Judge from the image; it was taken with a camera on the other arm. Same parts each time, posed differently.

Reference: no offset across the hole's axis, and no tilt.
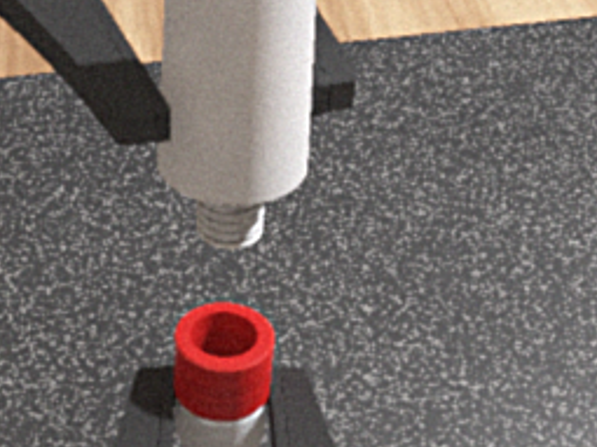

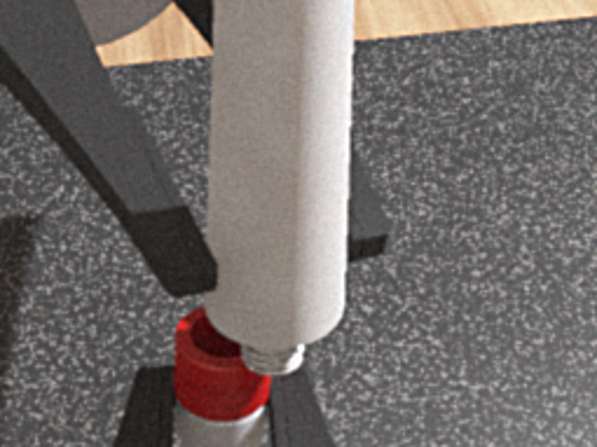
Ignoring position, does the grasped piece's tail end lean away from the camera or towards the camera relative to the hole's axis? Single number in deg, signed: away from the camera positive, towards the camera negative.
-1
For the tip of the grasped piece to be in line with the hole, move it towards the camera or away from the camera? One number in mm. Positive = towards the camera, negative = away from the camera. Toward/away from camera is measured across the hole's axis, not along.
-5.3
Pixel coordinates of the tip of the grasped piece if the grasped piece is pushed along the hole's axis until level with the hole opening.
(271, 359)

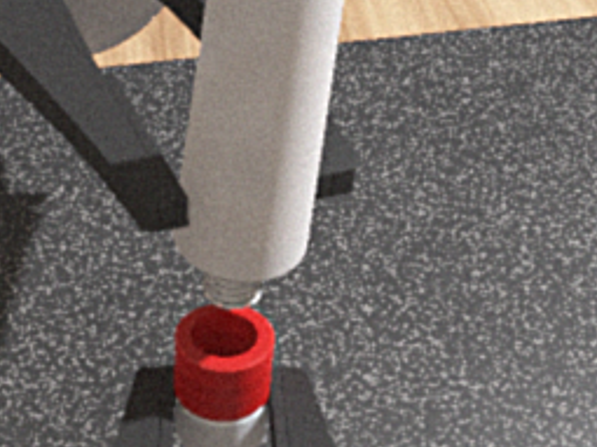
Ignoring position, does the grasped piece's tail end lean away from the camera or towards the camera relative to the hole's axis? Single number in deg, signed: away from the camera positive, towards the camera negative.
-3
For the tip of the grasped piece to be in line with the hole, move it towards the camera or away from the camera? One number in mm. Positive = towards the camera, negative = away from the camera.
+4.9
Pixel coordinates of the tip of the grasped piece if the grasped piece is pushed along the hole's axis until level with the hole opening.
(230, 314)

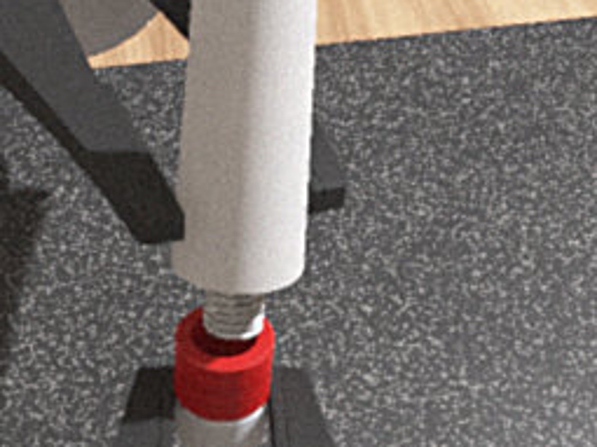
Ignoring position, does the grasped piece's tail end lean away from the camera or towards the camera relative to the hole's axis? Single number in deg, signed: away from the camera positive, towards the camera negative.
+11
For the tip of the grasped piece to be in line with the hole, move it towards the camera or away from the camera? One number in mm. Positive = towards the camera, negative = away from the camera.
+1.3
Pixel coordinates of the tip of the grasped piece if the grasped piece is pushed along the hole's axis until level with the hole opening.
(232, 329)

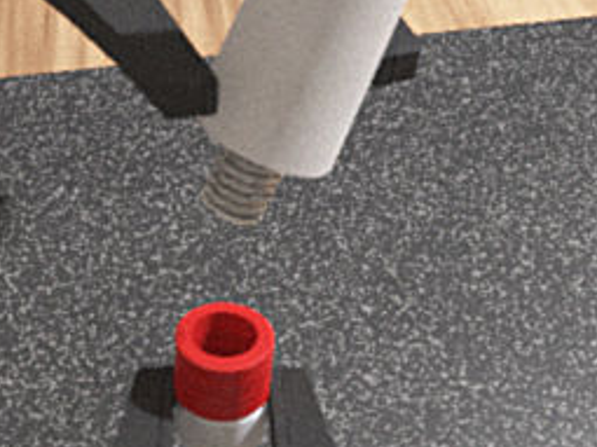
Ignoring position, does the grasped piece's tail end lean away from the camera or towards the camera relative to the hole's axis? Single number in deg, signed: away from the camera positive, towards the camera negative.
+9
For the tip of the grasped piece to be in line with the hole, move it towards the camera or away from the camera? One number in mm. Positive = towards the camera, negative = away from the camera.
0.0
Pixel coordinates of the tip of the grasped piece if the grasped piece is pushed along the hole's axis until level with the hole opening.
(225, 334)

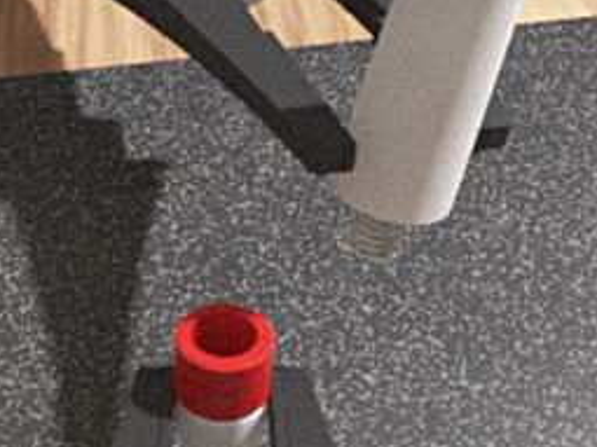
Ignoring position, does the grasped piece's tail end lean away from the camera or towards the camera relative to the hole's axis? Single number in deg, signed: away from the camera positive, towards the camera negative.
+3
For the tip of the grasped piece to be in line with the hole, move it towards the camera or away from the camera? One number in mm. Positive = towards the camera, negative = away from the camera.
+22.4
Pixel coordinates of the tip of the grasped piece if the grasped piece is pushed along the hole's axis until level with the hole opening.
(366, 265)

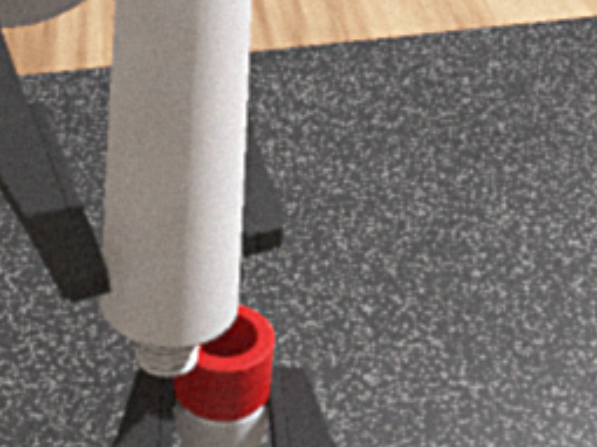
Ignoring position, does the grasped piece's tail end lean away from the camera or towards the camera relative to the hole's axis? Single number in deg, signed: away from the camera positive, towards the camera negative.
+1
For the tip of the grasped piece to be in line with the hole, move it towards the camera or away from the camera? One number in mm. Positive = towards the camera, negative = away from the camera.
-5.9
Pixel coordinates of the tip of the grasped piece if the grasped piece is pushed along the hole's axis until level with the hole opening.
(166, 358)

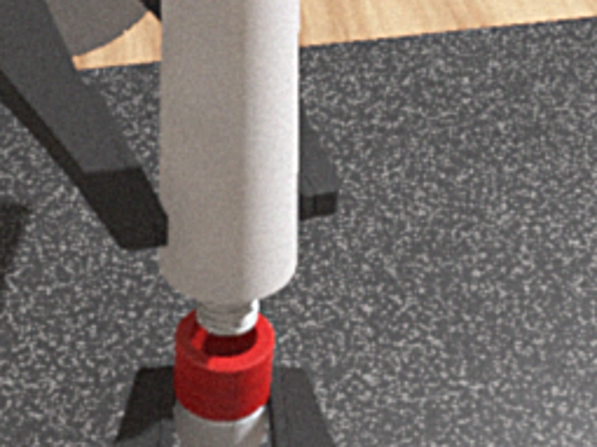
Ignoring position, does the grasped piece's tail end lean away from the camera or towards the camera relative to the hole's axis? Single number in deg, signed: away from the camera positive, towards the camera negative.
-1
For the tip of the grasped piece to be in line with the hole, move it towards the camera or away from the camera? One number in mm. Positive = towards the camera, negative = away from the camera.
-0.6
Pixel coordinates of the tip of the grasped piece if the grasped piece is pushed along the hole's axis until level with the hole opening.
(225, 336)
